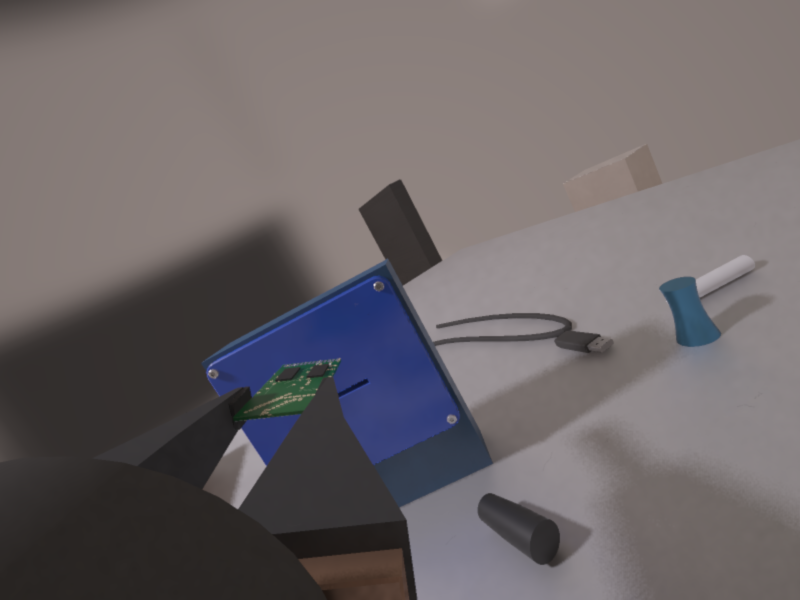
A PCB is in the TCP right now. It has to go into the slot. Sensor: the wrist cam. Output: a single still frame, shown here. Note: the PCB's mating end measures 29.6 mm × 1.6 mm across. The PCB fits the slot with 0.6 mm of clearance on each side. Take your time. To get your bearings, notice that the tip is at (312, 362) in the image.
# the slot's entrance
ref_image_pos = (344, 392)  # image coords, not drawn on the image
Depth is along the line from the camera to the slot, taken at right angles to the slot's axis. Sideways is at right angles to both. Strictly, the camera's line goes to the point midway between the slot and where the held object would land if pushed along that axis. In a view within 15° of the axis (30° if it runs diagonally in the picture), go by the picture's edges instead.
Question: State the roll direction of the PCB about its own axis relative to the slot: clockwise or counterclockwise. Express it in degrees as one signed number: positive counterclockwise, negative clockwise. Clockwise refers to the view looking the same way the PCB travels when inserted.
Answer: -21
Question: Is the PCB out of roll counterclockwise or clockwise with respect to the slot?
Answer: Clockwise
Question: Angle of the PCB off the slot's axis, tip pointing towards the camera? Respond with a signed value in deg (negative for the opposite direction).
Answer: -1
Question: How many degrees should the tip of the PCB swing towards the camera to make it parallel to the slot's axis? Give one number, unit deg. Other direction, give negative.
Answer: 1
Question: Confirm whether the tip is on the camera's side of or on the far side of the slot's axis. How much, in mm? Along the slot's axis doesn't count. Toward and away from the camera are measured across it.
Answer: 17.9 mm to the camera's side
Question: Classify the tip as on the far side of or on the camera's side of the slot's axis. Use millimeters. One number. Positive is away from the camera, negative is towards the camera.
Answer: -17.9
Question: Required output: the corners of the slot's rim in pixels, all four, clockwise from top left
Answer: (319, 402), (366, 378), (369, 382), (322, 406)
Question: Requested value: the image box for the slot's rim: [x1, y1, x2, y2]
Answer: [319, 378, 369, 406]
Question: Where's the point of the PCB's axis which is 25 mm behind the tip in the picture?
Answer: (298, 381)
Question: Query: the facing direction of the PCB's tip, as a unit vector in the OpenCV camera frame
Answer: [0.01, -0.16, 0.99]
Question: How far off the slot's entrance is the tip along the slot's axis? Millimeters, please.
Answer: 21.1 mm
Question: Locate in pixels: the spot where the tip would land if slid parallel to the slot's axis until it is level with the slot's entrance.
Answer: (320, 349)
